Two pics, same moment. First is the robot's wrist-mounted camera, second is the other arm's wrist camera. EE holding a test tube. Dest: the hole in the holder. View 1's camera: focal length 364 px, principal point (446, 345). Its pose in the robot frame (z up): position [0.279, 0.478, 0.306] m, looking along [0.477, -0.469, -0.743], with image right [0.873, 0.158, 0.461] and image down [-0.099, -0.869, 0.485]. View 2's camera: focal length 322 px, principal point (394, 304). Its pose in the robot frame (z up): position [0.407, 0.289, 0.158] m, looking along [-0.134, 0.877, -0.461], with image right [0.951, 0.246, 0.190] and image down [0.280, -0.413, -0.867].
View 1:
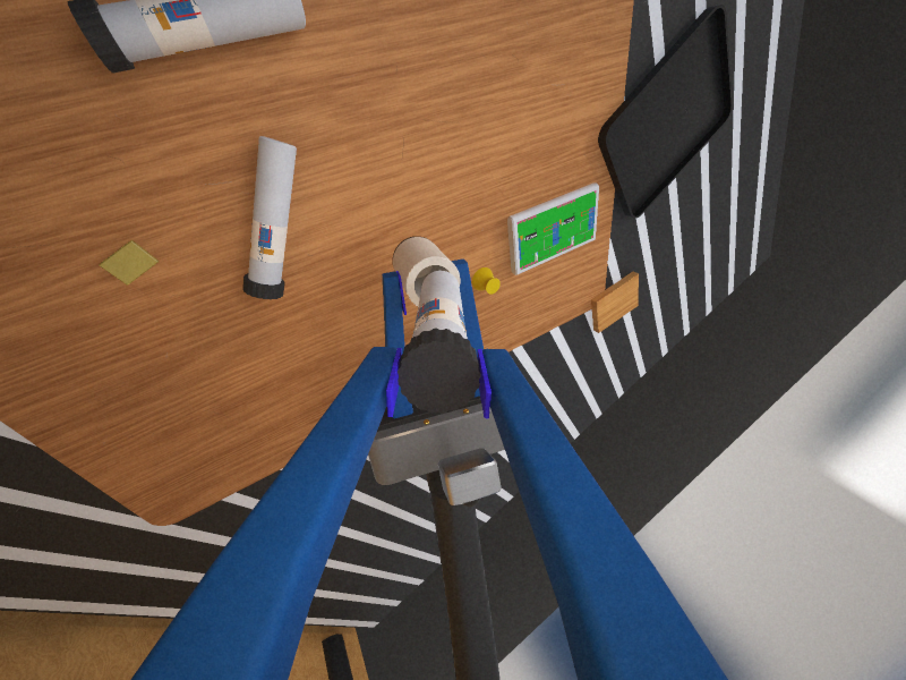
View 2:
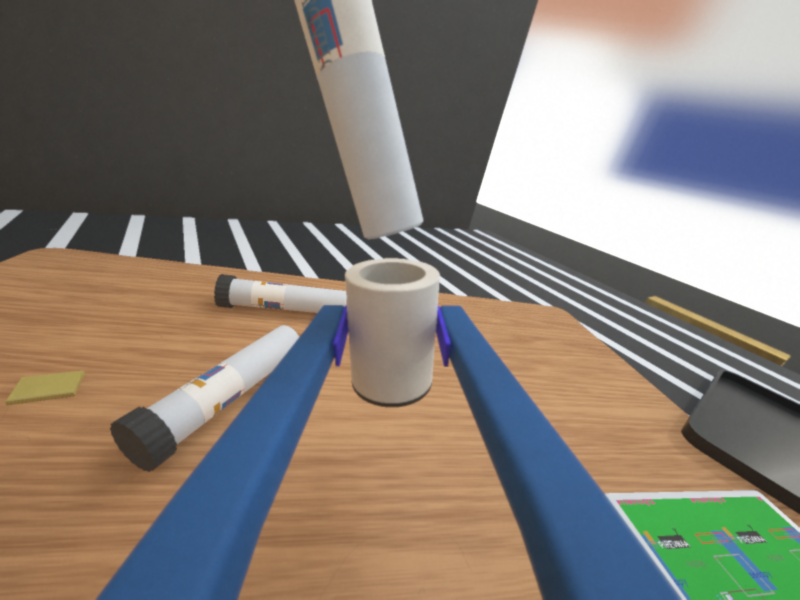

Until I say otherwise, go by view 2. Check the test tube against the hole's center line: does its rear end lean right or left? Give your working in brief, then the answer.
Leading end at (394, 231)
50 mm back along its center line: (353, 79)
If it were straight, that would be at (395, 66)
The difference has a component of 42.9 px left
At about 3.19 px/mm, that's 42.9 / 3.19 = 13.4 mm
Its rear end leans asin(13.4 / 50) = 16° that way, so its leading end points right
Final answer: Left
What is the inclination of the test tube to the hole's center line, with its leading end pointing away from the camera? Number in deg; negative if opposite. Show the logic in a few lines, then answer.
If it were straight, the test tube would be seen about 77° from end-on
It's seen about 85° from end-on
Its rear end leans 85 - 77 = 8° farther from the camera, so its leading end points closer to the camera
Final answer: -8
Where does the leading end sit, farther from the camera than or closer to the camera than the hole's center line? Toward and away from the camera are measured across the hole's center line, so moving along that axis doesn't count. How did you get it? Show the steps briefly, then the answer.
View 2: leading end at (394, 231), hole at (392, 272)
View 1: leading end at (440, 288), hole at (433, 284)
Let g be the gap along the axis, d the offset away from view 2's camera, and s the offset to the right in view 2
s ≈ 0.5 mm
In view 2 it looks 15.0 mm out along the axis: 0.94 g + 0.34 d = 15.0
In view 1 it looks 4.4 mm out along the axis: 0.44 g - 0.79 d + 0.42 s = 4.4
Solving: g = 14.9 mm, d = 3.0 mm
Final answer: Farther
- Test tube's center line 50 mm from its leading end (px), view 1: (440, 318)
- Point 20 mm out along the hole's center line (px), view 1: (442, 296)
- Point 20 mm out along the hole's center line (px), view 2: (392, 218)
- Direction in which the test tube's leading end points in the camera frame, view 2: [0.26, 0.92, 0.29]
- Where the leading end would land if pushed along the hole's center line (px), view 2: (393, 269)
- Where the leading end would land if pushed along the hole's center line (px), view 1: (434, 280)
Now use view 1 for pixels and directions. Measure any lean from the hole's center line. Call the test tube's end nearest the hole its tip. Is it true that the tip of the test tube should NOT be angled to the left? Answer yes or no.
no
